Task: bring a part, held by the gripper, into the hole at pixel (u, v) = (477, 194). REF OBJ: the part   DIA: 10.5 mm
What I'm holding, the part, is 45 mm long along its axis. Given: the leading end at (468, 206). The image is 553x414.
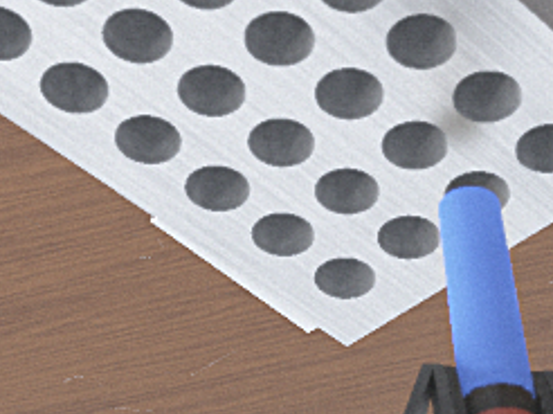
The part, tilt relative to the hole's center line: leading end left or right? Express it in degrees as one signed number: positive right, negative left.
-1
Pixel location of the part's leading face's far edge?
(471, 225)
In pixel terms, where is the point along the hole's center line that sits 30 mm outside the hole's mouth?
(497, 353)
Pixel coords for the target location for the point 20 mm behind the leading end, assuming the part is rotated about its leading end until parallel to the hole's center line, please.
(481, 315)
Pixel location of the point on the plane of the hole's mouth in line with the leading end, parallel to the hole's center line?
(463, 164)
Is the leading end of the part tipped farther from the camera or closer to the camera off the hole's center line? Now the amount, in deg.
1 degree closer
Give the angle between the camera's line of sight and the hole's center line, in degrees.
49
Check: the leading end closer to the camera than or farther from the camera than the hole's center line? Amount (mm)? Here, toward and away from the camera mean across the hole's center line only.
7.9 mm closer
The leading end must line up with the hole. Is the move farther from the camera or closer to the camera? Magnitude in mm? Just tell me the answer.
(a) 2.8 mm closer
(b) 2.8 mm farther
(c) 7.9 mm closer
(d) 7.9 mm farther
d
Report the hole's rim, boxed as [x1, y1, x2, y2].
[444, 171, 510, 217]
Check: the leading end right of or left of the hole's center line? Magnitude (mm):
1.7 mm left
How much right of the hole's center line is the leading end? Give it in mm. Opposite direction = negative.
-1.7
